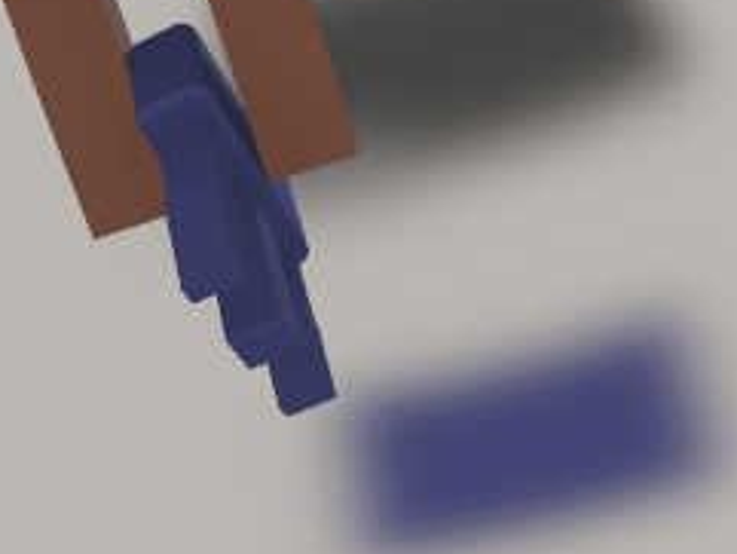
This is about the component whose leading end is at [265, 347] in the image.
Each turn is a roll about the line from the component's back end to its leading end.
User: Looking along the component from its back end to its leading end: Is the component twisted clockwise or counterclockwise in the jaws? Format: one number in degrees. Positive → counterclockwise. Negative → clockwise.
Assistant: -8

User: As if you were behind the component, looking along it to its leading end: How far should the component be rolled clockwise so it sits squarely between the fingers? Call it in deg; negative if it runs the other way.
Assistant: -8
